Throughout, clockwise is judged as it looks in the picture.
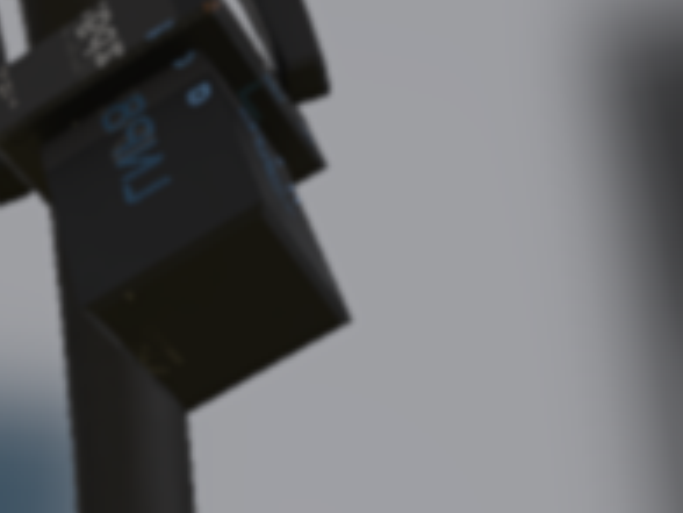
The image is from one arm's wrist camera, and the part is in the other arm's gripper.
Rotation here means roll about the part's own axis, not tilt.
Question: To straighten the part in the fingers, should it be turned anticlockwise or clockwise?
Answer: Clockwise
